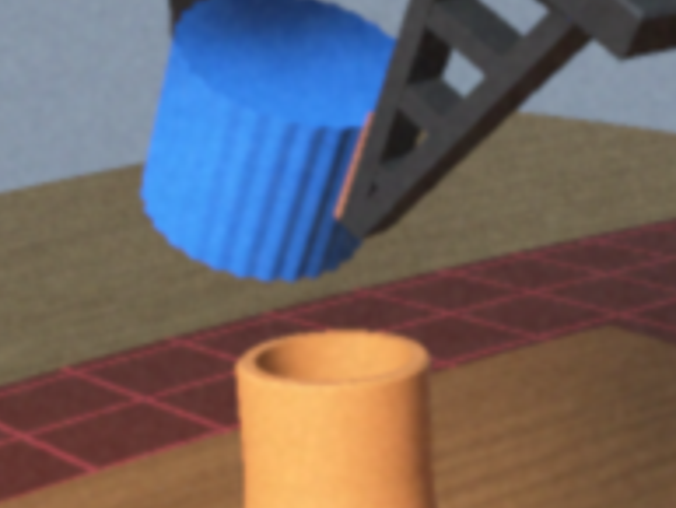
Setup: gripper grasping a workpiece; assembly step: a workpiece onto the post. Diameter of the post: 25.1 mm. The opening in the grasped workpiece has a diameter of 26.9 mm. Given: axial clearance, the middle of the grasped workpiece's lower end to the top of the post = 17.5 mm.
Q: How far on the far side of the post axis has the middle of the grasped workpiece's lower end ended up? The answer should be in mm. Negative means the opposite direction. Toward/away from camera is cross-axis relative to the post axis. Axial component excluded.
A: +17.8
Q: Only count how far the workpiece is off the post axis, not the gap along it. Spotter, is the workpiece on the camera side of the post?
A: No
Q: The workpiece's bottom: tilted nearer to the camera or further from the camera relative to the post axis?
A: further
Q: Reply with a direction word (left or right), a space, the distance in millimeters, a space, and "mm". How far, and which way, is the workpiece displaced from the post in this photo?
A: left 9.0 mm
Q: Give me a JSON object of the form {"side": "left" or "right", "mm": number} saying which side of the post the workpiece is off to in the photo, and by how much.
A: {"side": "left", "mm": 9.0}
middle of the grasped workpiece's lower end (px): x=255, y=204
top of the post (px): x=332, y=356
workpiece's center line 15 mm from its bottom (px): x=279, y=119
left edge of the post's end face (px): x=240, y=362
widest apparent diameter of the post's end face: 185 px
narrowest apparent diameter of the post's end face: 53 px
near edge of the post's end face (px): x=336, y=384
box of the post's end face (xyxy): [240, 331, 425, 385]
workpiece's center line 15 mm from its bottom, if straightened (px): x=246, y=98
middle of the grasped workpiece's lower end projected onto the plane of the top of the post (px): x=264, y=324
